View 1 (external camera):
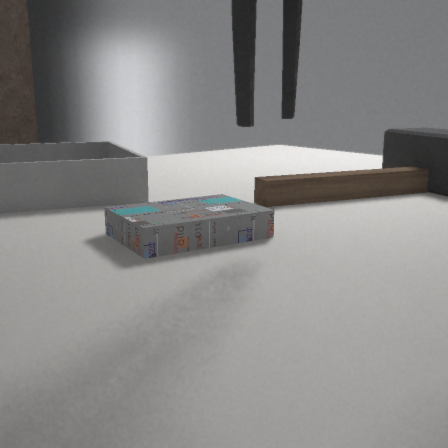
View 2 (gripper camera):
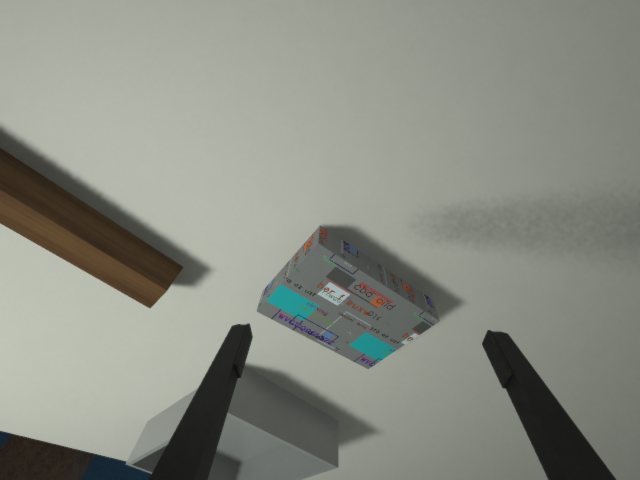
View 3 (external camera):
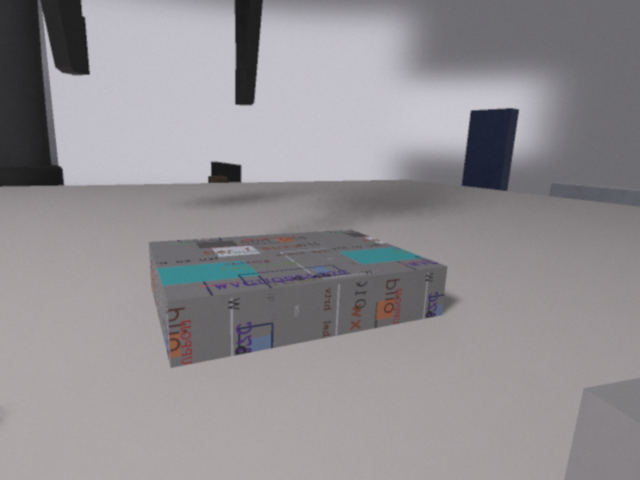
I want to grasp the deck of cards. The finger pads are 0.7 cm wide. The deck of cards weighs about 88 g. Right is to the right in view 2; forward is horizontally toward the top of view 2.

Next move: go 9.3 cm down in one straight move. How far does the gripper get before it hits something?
About 7.7 cm
